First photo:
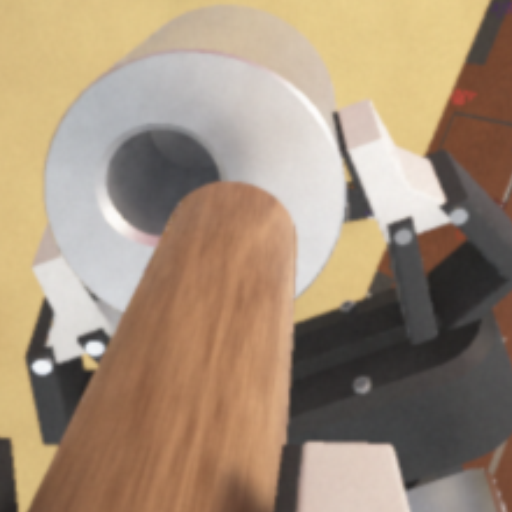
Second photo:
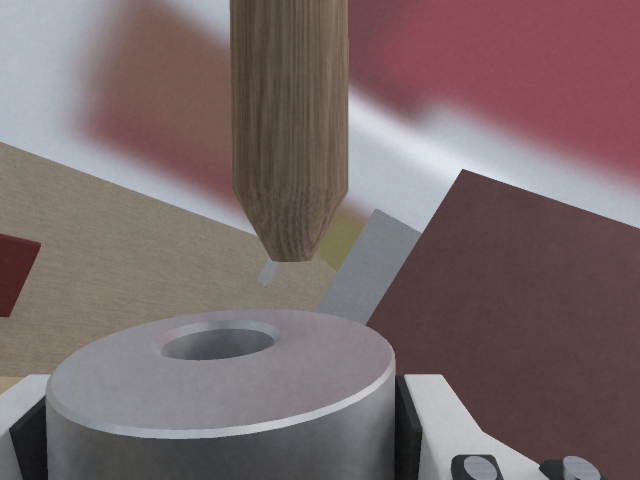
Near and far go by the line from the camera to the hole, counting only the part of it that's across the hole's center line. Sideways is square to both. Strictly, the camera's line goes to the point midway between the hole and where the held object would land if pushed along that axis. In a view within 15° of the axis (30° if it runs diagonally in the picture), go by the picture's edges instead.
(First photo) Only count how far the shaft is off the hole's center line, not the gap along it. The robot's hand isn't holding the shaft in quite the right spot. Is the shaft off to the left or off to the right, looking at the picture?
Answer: It's off to the right.
